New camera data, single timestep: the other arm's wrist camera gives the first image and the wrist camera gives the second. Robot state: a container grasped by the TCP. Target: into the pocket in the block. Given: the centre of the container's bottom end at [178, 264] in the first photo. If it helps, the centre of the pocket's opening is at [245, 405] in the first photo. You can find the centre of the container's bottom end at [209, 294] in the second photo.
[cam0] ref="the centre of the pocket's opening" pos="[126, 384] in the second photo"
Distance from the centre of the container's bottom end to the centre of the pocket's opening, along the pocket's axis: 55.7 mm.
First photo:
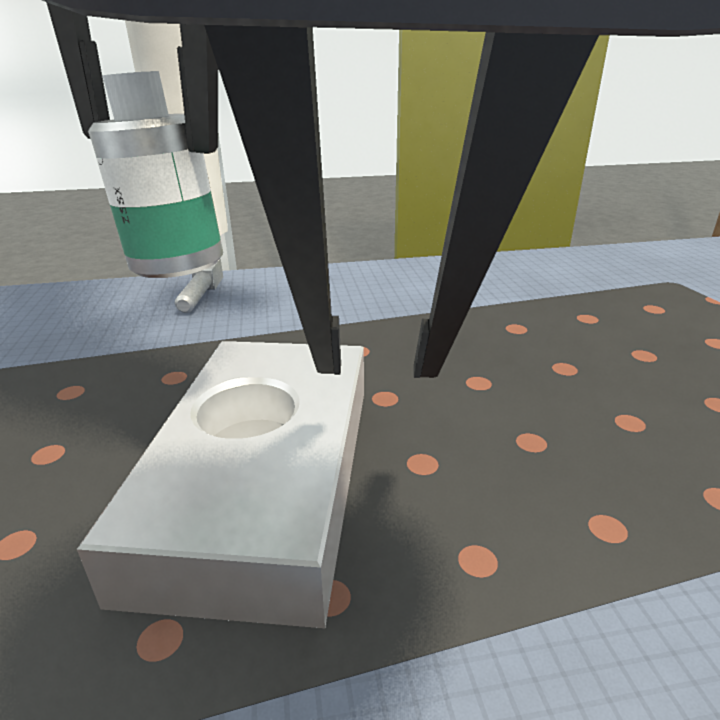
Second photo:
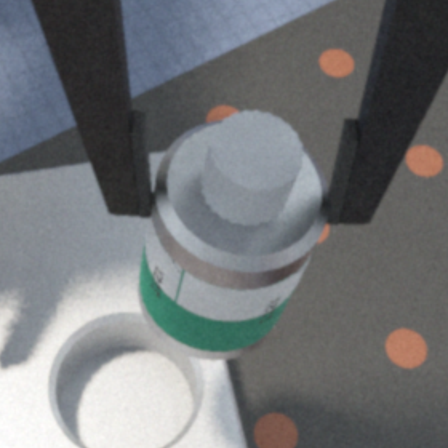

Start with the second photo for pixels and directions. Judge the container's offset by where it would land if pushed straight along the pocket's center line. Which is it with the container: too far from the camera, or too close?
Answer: Too far from the camera, 1.7 mm.
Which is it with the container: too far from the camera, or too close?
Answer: Too far from the camera, 1.7 mm.
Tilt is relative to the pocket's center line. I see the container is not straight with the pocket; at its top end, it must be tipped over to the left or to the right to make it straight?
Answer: It must be tipped to the left.
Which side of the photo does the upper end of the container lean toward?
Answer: The right.
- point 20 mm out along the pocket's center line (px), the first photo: [239, 360]
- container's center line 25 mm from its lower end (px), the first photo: [159, 190]
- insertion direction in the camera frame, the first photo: [0.01, 0.87, 0.49]
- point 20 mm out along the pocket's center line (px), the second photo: [125, 356]
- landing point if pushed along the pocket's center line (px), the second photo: [195, 382]
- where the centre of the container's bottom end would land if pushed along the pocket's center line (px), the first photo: [203, 398]
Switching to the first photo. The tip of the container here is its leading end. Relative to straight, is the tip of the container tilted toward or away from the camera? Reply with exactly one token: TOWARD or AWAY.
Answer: TOWARD
